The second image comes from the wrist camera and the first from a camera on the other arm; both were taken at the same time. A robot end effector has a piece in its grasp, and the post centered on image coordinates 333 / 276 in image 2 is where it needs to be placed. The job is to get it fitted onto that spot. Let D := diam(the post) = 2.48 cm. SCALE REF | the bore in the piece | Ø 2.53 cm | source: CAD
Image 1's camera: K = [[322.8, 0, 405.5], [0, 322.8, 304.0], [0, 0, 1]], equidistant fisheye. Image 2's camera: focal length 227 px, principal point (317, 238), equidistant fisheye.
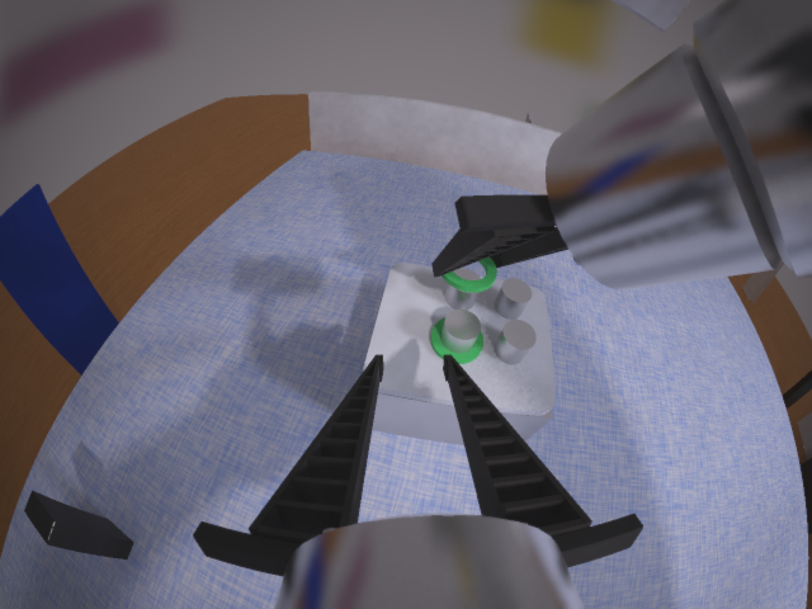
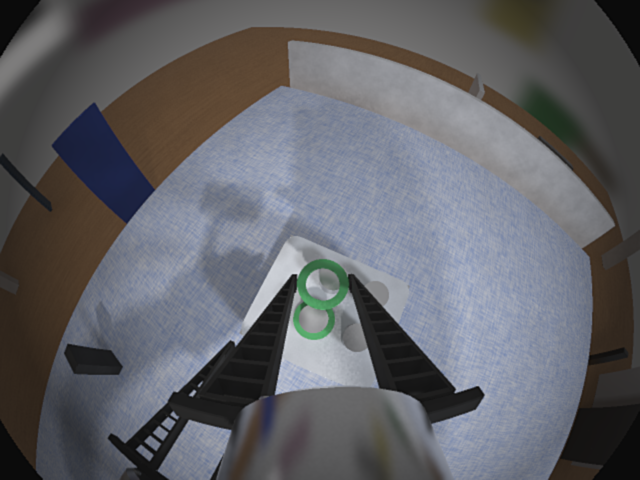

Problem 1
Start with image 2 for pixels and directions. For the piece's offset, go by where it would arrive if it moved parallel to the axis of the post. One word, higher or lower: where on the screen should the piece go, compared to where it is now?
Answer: higher
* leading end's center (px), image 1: (467, 270)
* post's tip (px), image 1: (465, 280)
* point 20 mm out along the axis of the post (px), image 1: (471, 261)
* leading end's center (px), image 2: (322, 284)
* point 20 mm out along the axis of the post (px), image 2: (334, 270)
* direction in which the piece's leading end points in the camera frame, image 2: [0.00, 0.38, 0.92]
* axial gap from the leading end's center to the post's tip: 24.6 mm
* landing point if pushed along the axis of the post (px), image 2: (322, 290)
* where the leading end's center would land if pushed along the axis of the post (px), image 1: (460, 294)
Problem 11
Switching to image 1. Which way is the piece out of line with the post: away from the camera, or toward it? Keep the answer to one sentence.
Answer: It is out of line toward the camera.
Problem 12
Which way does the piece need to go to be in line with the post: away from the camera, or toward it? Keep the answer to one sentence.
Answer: It needs to go away from the camera.
